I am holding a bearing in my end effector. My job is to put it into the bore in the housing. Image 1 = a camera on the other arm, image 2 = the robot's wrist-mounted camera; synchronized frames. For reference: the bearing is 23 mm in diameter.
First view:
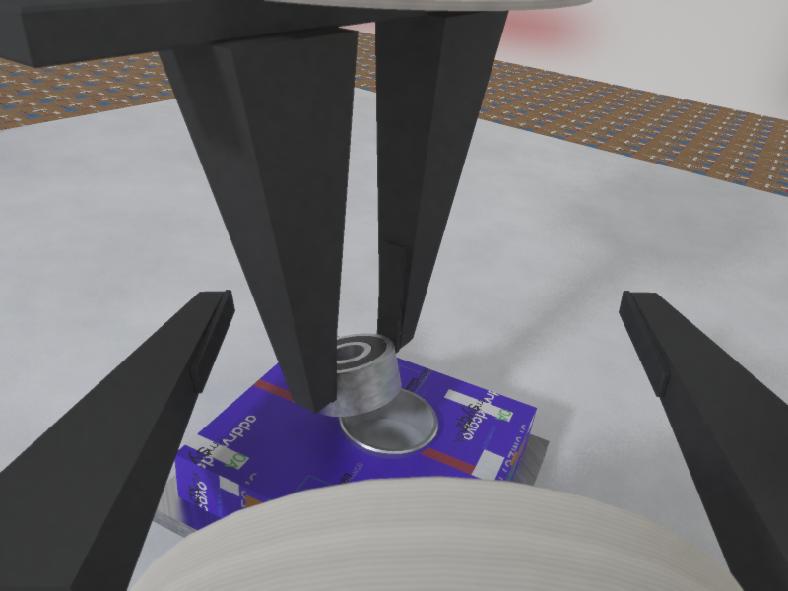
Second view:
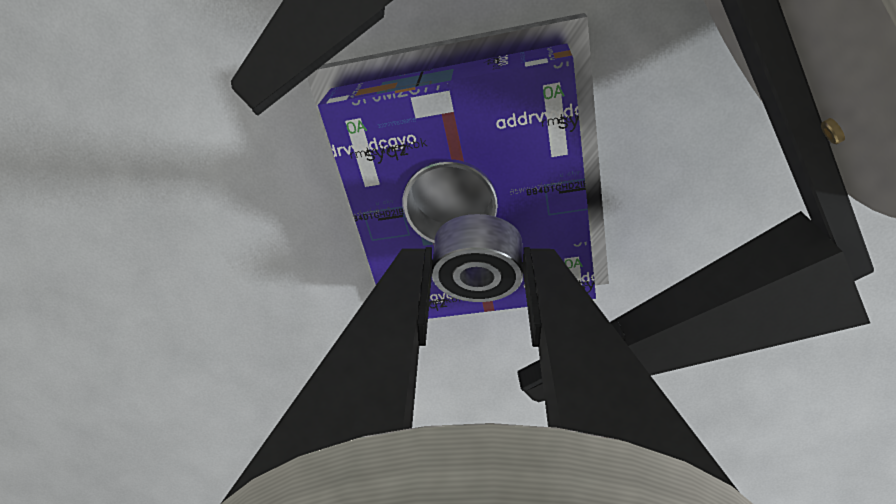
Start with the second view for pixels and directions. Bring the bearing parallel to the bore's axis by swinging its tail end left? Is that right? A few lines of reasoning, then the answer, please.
Leading end at (478, 243)
10 mm back along its center line: (477, 274)
If it were straight, that would be at (477, 264)
The difference has a component of 1.2 px right
At about 4.01 px/mm, that's 1.2 / 4.01 = 0.3 mm
Its tail end leans asin(0.3 / 10) = 2° that way, so its leading end points left
=> yes

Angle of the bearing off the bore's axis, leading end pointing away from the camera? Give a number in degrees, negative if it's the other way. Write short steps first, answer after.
Leading end at (478, 243)
10 mm back along its center line: (477, 274)
If it were straight, that would be at (477, 264)
The difference has a component of 11.1 px farther from the camera
At about 3.33 px/mm, that's 11.1 / 3.33 = 3.3 mm
Its tail end leans asin(3.3 / 10) = 19° that way, so its leading end points closer to the camera
=> -19

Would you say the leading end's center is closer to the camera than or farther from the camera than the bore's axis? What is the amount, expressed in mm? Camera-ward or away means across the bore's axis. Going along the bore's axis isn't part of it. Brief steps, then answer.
The second view: leading end at (478, 243), bore at (449, 206)
The first view: leading end at (355, 392), bore at (389, 416)
Let g be the gap along the axis, d the offset away from the second view's camera, and s the offset to the right in the second view
s ≈ 8.5 mm
In the second view it looks 8.5 mm out along the axis: 0.47 g + 0.88 d - 0.05 s = 8.5
In the first view it looks 4.8 mm out along the axis: 0.76 g + 0.39 d - 0.53 s = 4.8
Solving: g = 9.7 mm, d = 5.0 mm
=> 5.0 mm farther

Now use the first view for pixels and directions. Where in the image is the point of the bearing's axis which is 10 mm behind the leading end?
(347, 355)

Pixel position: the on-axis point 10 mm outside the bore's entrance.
(393, 386)

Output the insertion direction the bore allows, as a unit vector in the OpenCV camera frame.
[-0.10, 0.86, 0.50]

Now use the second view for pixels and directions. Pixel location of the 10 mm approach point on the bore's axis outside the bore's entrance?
(446, 224)

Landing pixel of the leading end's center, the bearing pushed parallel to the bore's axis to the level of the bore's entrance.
(479, 225)

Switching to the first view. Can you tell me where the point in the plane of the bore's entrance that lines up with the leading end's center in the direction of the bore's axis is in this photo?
(352, 422)

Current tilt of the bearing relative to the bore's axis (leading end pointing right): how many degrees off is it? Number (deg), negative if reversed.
16

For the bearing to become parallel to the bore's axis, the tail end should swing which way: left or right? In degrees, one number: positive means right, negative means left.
16

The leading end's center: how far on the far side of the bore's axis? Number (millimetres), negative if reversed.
-3.7

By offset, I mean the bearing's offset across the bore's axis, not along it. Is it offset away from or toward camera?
Toward
